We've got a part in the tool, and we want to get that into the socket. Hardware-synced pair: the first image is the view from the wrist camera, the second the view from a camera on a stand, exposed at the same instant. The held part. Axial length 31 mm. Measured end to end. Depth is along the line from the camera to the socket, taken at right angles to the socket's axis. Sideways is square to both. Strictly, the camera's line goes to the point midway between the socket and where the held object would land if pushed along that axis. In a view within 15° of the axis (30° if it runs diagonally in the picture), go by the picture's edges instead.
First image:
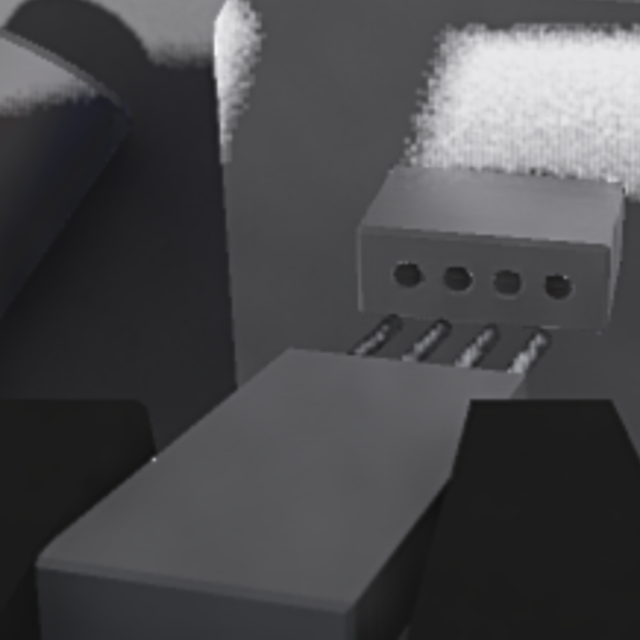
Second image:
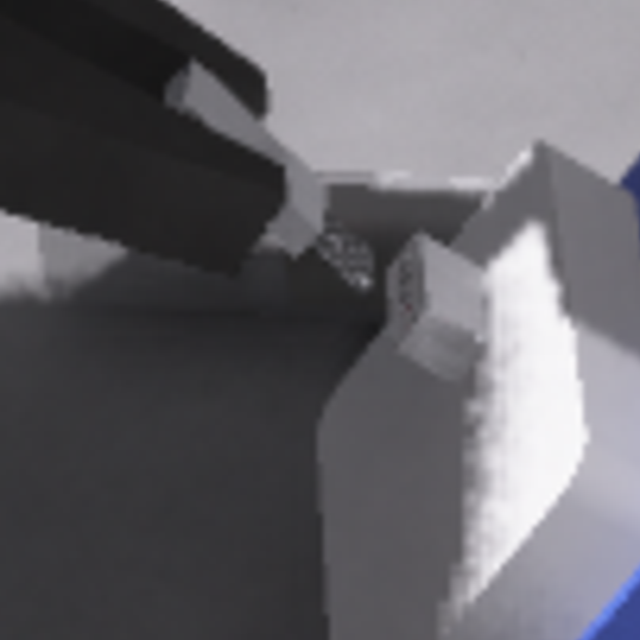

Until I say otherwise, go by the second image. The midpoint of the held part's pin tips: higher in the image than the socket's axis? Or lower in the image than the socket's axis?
Lower
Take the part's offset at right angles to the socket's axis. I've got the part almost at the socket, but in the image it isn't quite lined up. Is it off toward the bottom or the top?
bottom
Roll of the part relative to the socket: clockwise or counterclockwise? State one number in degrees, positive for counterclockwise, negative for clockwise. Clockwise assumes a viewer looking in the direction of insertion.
4
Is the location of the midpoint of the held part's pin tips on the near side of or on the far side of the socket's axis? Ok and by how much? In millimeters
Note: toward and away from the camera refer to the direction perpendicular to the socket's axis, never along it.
Far side, 1 mm
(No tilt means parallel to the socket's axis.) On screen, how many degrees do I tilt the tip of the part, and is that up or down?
14°, up
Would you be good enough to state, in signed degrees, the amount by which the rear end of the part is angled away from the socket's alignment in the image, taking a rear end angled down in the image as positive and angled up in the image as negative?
-14°
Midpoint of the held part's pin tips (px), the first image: (467, 331)
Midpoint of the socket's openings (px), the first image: (482, 282)
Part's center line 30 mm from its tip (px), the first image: (206, 611)
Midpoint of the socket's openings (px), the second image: (404, 289)
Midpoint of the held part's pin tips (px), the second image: (369, 277)
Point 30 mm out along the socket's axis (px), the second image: (188, 165)
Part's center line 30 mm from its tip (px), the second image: (184, 100)
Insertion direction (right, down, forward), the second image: [0.77, 0.41, 0.48]
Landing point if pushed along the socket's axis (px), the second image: (399, 294)
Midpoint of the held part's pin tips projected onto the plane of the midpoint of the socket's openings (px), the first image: (480, 294)
